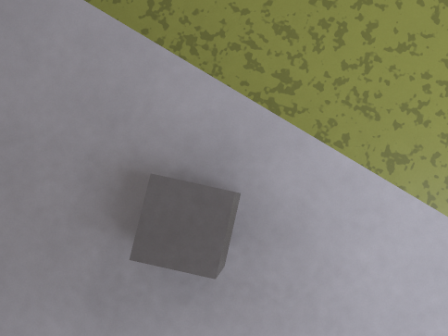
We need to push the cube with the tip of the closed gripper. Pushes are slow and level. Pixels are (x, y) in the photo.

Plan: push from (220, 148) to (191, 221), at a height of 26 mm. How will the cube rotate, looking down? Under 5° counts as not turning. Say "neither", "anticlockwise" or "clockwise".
neither
